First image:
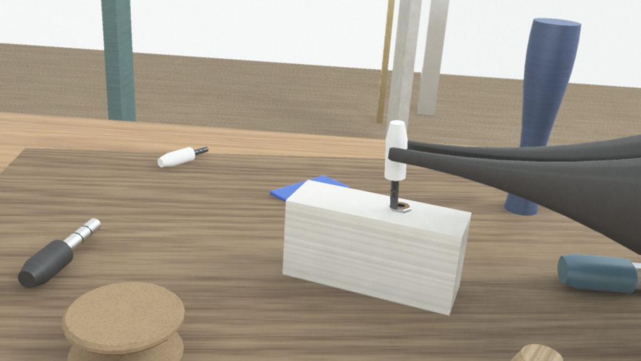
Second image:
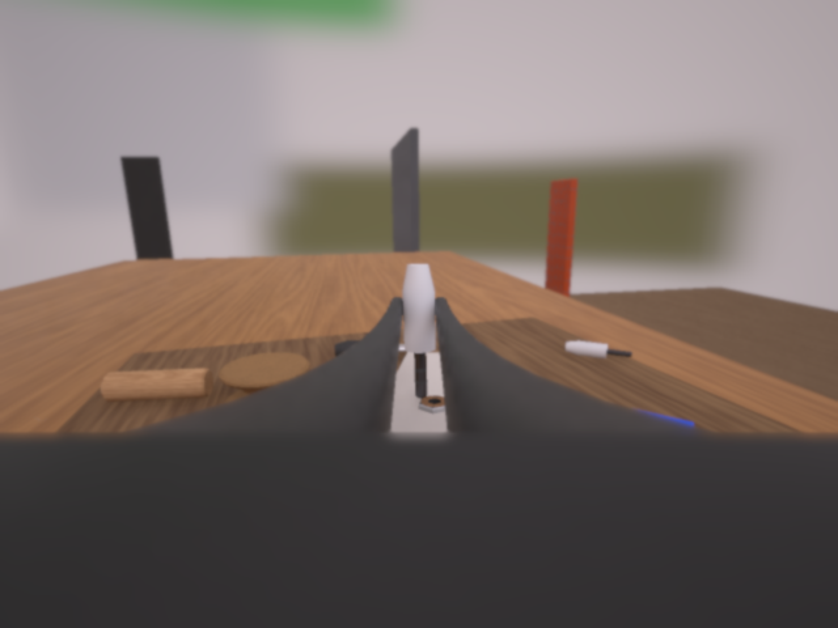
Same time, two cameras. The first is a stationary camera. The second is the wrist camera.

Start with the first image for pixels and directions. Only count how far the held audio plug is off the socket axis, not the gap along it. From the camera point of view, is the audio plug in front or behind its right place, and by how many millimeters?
In front, 4 mm
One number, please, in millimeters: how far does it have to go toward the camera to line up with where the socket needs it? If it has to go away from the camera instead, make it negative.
-4 mm
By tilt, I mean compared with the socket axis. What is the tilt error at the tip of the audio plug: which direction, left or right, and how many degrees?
Right, 4°
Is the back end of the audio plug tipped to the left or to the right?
left
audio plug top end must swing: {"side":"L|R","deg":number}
{"side":"R","deg":4}
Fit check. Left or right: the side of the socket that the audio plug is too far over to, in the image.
Left
